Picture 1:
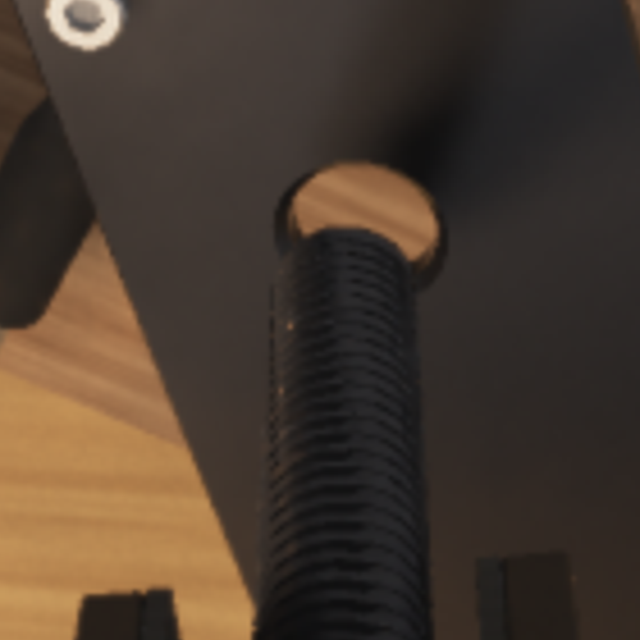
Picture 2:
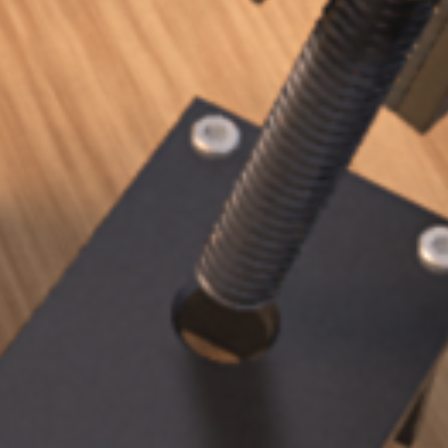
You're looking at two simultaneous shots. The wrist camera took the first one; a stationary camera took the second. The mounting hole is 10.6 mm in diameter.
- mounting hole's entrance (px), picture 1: (360, 236)
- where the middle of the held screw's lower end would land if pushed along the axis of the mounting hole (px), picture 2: (230, 313)
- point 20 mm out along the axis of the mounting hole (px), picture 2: (243, 209)
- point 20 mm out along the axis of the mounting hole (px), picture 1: (315, 411)
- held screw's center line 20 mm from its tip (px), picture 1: (343, 437)
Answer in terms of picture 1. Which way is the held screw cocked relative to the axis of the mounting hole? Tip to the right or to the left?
left
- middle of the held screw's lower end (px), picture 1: (344, 286)
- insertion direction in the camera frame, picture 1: [0.08, -0.54, 0.84]
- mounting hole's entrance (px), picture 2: (225, 317)
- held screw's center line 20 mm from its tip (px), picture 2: (292, 170)
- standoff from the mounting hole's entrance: 7.2 mm
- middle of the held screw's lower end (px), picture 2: (236, 276)
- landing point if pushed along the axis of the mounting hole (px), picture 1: (359, 227)
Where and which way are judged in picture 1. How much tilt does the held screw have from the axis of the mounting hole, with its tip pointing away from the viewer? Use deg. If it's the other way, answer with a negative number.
10
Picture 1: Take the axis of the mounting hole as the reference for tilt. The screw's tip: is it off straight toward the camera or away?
Away, by 10°.
